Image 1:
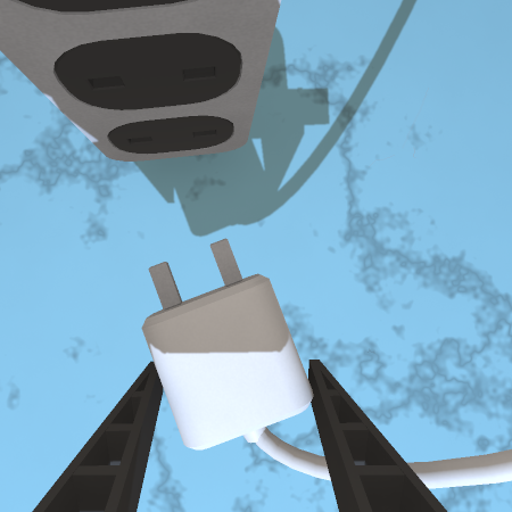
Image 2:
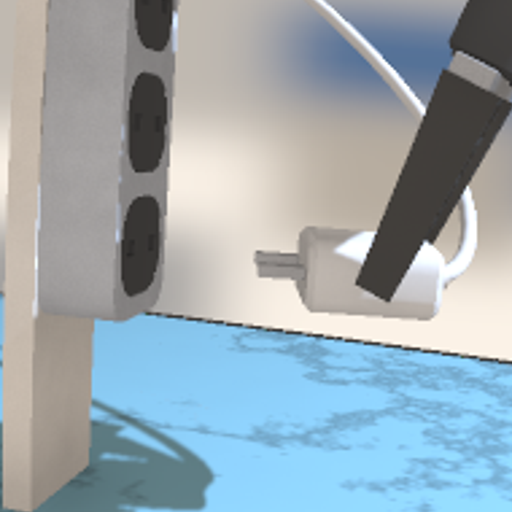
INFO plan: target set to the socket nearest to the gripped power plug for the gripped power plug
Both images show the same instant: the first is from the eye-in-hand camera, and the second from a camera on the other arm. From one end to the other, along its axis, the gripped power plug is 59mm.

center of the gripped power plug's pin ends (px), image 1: (188, 252)
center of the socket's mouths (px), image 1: (172, 137)
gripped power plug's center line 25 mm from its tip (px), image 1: (214, 322)
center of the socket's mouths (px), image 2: (142, 245)
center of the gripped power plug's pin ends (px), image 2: (255, 263)
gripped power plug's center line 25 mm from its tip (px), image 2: (330, 269)
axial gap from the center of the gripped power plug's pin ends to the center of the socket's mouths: 39.5 mm
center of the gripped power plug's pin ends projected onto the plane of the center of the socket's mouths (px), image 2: (142, 252)
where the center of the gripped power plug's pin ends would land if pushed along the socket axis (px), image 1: (176, 139)
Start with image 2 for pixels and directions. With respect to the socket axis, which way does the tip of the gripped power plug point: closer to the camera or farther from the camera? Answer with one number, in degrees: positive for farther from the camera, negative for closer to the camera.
-15
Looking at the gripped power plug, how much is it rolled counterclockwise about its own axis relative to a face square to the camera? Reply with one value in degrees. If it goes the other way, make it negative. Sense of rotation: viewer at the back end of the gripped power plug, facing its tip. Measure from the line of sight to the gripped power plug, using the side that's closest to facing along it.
+10
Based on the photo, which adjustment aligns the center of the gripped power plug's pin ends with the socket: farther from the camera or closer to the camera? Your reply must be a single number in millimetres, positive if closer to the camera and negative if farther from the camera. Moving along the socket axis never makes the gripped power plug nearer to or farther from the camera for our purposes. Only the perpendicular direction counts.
+1.3
